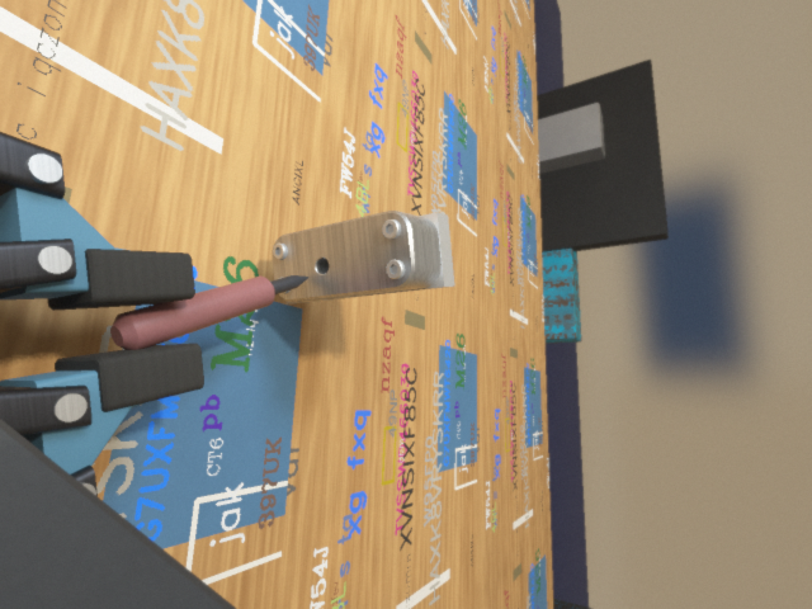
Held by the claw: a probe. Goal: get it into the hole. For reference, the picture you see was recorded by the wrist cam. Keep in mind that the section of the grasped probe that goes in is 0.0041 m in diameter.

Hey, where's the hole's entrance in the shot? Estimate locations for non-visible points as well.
x=322, y=266
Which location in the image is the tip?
x=307, y=277
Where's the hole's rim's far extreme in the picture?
x=315, y=266
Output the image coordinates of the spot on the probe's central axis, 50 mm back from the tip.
x=150, y=325
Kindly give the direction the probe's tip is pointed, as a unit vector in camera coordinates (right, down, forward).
[0.51, -0.26, 0.82]
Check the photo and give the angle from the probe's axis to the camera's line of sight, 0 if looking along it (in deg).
45°
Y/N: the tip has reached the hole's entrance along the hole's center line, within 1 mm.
Yes
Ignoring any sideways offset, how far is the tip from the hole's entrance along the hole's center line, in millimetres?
0 mm
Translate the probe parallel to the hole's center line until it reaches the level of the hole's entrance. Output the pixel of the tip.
x=308, y=277
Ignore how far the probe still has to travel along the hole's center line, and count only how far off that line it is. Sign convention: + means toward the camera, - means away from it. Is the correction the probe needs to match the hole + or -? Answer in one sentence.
The correction is +.
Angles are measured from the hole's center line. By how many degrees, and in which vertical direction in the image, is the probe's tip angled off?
12° up
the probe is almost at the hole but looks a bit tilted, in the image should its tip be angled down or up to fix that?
its tip should be angled down.
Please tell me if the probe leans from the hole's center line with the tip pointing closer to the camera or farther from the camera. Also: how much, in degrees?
Closer, 1°
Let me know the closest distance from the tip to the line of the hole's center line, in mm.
7 mm
